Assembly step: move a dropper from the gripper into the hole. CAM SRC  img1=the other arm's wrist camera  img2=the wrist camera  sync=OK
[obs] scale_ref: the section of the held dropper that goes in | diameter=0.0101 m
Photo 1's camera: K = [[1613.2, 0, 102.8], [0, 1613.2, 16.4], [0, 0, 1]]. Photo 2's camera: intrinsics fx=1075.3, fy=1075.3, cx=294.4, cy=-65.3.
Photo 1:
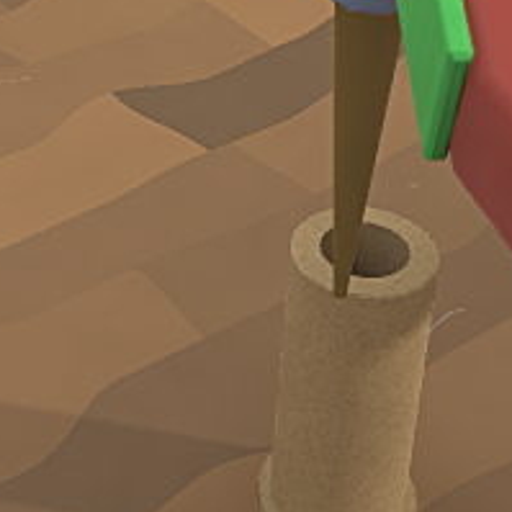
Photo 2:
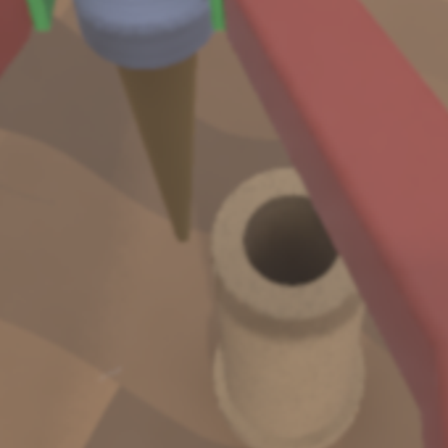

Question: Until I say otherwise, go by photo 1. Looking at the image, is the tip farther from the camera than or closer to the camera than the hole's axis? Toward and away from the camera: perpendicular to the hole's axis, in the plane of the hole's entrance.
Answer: Closer
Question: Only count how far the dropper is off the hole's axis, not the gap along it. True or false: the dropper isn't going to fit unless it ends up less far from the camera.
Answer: False
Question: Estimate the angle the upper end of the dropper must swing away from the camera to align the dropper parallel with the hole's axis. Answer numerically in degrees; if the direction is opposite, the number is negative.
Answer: 0.0
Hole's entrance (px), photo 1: [364, 249]
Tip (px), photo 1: [339, 294]
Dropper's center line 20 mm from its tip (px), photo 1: [351, 183]
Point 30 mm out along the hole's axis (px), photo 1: [383, 85]
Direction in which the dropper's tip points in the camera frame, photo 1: [-0.01, 0.87, 0.50]
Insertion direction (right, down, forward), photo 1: [-0.01, 0.87, 0.50]
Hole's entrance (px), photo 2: [292, 239]
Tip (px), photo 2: [183, 235]
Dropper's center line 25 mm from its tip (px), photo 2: [169, 143]
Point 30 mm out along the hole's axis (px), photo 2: [294, 128]
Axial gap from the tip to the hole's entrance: 2.6 mm
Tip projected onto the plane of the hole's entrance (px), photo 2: [184, 244]
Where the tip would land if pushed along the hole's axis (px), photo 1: [338, 308]
